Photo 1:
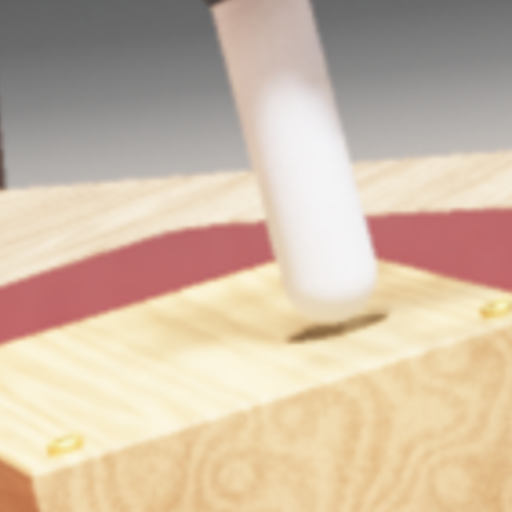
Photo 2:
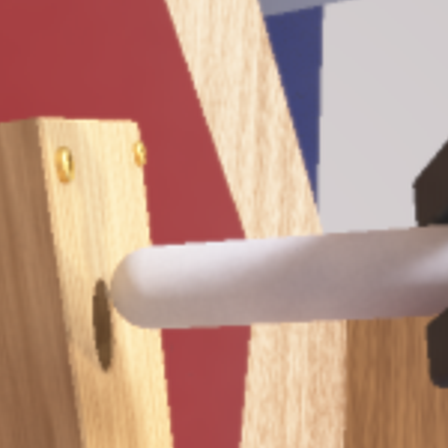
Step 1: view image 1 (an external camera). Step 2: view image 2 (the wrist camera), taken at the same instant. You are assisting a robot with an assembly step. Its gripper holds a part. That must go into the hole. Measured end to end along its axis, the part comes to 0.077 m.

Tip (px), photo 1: [340, 320]
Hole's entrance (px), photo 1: [337, 326]
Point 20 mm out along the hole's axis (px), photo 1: [297, 161]
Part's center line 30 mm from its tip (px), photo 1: [277, 70]
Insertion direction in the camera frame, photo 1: [0.24, 0.97, 0.01]
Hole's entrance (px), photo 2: [104, 326]
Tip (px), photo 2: [111, 290]
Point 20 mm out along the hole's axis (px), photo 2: [251, 314]
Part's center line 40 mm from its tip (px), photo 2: [422, 271]
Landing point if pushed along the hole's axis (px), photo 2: [101, 291]
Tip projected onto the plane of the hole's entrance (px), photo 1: [343, 332]
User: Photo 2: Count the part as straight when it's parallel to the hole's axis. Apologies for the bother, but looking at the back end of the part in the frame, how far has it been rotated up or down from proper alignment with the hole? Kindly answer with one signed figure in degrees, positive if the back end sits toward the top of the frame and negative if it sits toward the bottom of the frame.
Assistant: -2°
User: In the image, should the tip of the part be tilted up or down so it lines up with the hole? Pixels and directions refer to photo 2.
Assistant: down
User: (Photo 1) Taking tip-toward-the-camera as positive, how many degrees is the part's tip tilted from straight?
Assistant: 2 degrees
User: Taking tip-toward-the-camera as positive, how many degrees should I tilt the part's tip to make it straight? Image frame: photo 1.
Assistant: -2 degrees
